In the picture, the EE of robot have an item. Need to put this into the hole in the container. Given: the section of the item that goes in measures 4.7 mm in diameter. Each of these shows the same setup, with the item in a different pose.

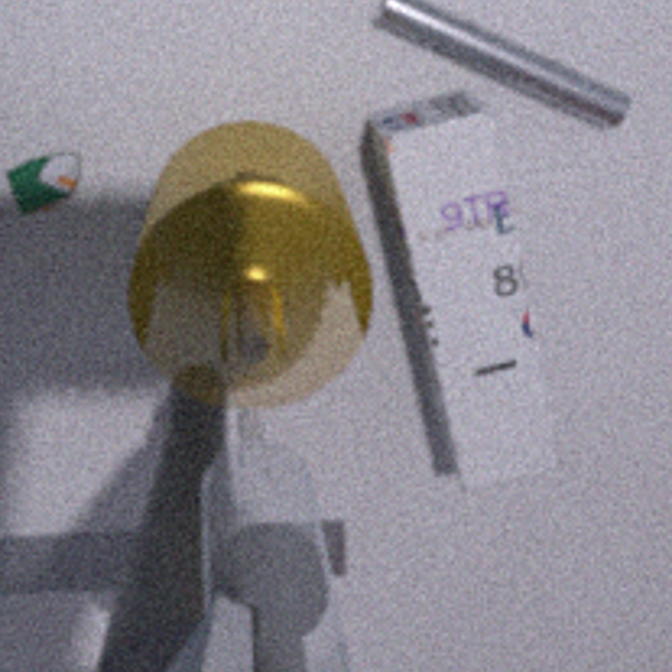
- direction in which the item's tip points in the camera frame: [-0.09, -0.32, 0.94]

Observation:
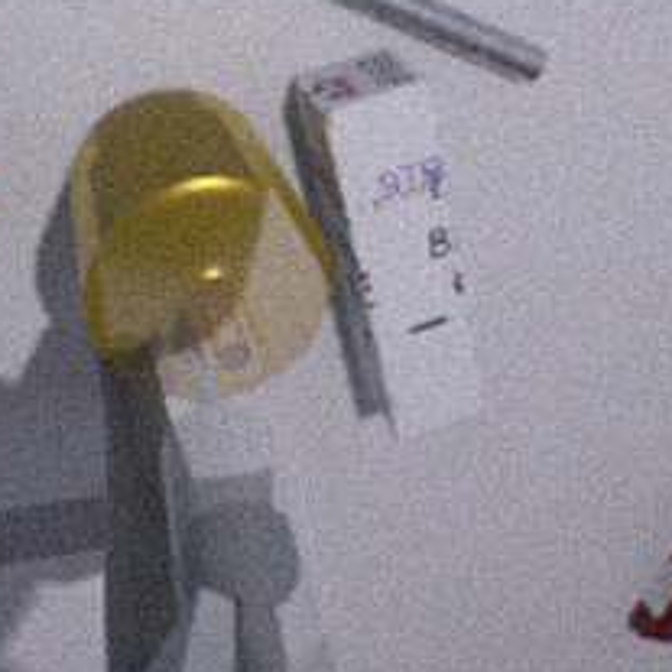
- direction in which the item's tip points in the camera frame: [-0.18, -0.45, 0.87]

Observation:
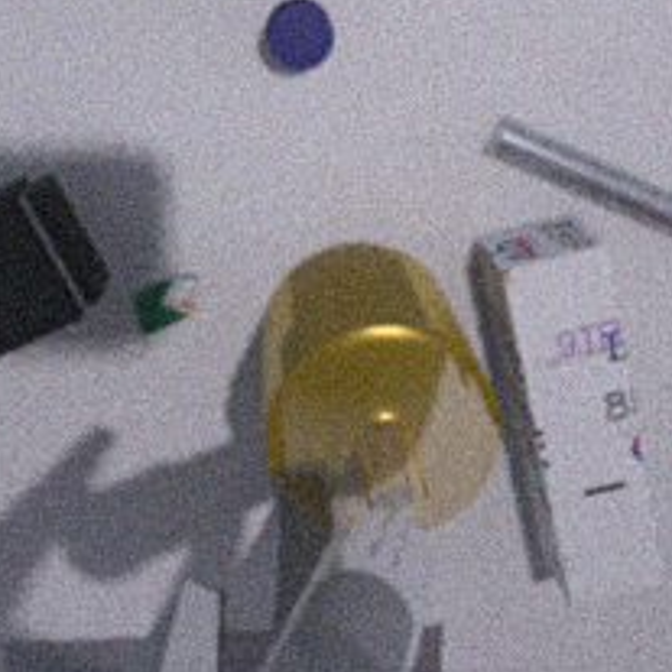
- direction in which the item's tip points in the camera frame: [0.24, -0.10, 0.97]

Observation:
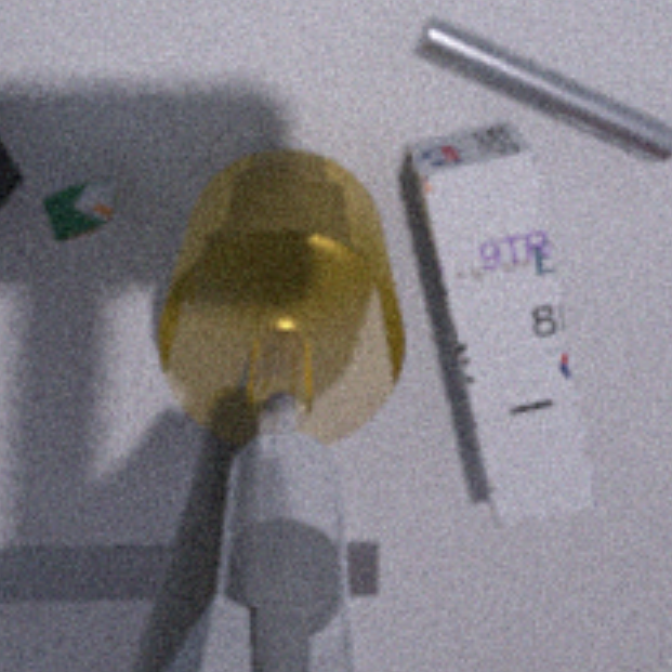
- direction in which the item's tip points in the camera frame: [0.01, -0.35, 0.94]

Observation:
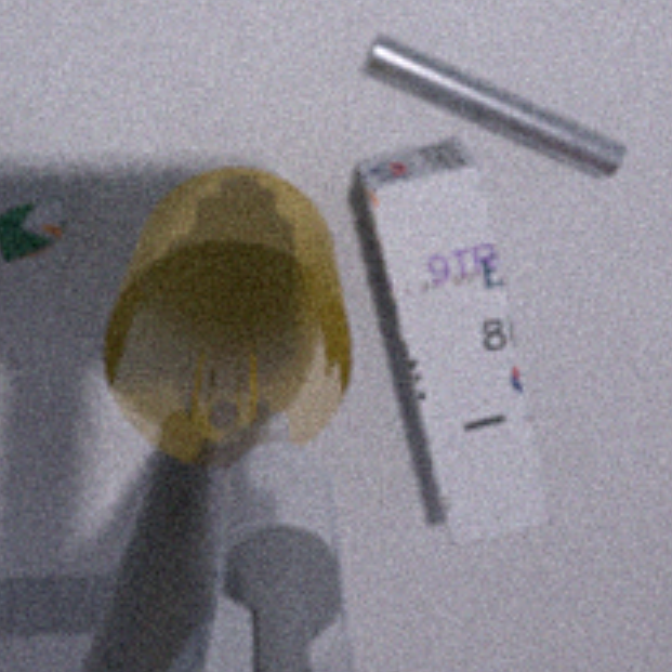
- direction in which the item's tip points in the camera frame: [-0.02, -0.31, 0.95]

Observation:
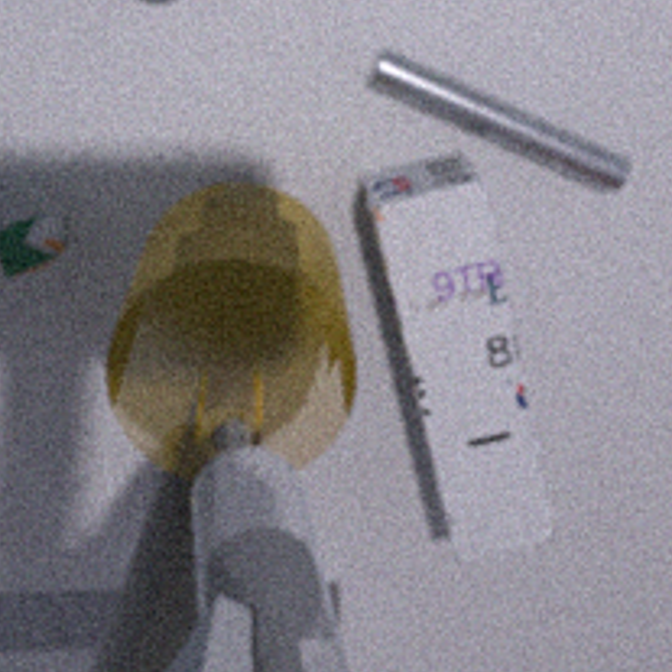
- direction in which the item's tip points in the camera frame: [-0.12, -0.29, 0.95]

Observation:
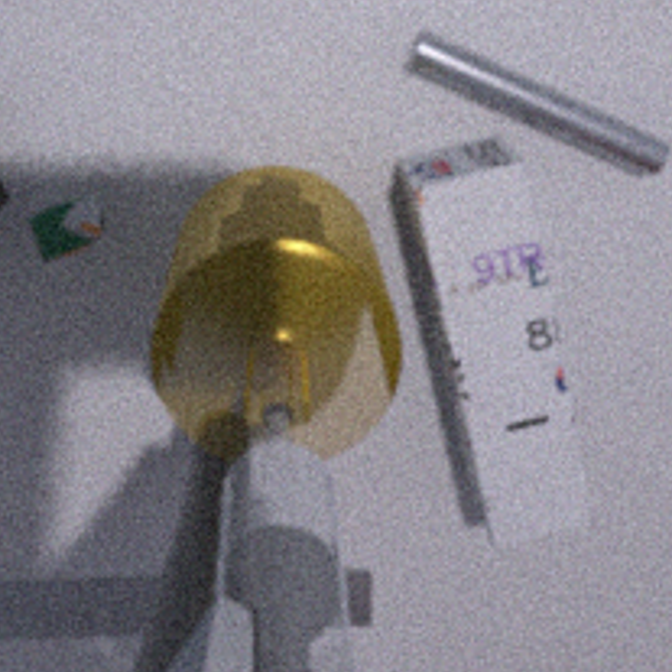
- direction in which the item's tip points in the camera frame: [-0.02, -0.31, 0.95]

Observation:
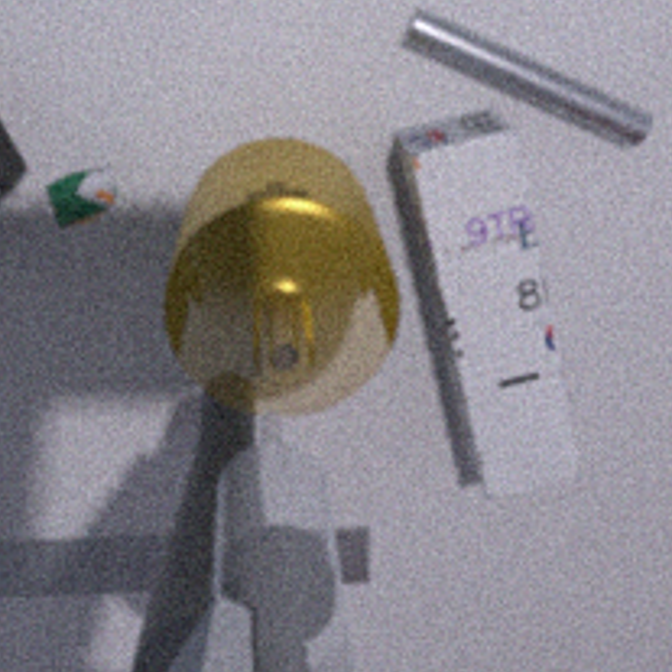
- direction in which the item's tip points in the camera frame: [-0.04, -0.31, 0.95]
